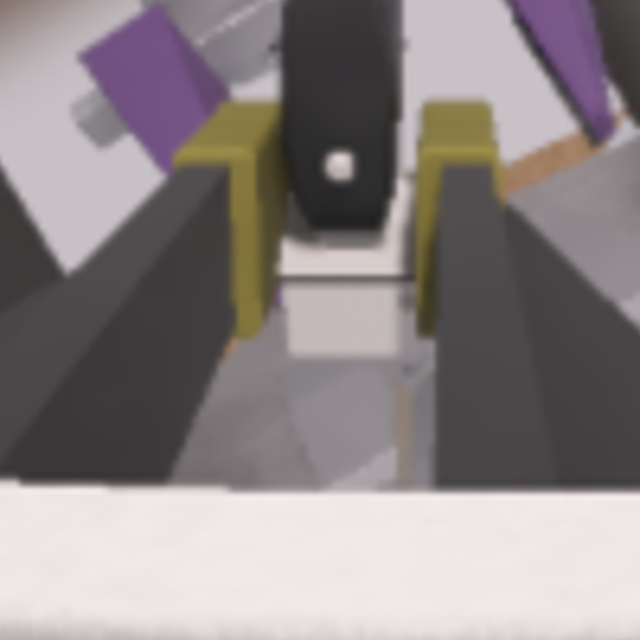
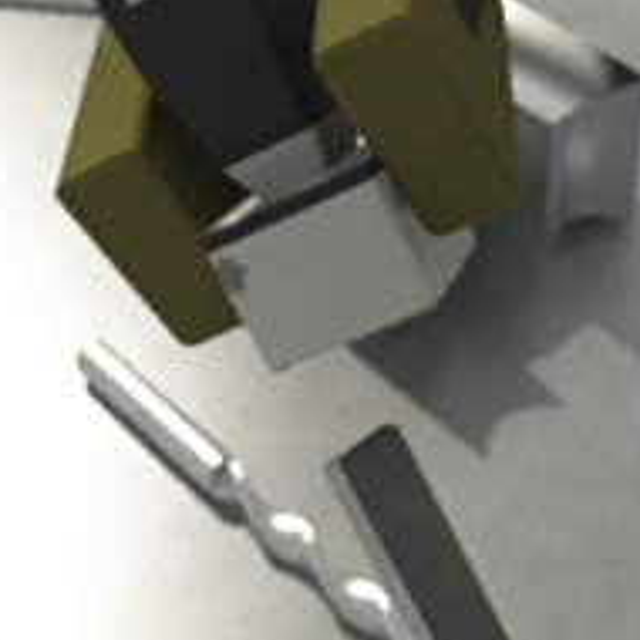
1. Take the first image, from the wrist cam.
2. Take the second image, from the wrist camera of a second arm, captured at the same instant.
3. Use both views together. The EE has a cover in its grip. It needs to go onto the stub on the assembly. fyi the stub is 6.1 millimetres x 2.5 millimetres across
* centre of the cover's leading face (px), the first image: (357, 301)
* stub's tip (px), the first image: (420, 363)
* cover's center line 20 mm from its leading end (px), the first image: (348, 142)
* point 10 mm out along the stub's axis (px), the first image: (419, 292)
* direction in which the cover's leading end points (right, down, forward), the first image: [0.01, 0.80, 0.60]
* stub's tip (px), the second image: (356, 440)
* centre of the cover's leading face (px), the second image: (378, 305)
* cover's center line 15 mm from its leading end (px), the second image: (283, 118)
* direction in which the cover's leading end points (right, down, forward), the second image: [0.44, 0.85, 0.30]
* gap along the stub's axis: 8.7 mm
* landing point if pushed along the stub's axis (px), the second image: (432, 409)
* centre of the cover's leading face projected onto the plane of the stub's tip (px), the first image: (360, 362)

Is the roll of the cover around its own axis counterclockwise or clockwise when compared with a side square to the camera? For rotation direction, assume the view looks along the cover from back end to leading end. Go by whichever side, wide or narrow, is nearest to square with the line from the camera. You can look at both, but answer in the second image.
clockwise

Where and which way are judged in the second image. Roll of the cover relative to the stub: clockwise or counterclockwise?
counterclockwise

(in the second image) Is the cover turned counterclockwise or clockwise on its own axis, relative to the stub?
counterclockwise

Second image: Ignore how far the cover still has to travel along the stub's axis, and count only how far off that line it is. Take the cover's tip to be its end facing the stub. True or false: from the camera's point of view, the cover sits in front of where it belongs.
True

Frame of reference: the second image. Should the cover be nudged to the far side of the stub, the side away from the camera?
Yes

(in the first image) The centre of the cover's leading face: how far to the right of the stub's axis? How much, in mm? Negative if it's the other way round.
-6.4

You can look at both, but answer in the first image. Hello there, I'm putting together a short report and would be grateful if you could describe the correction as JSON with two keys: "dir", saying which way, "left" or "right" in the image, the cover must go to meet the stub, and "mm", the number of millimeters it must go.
{"dir": "right", "mm": 6.4}
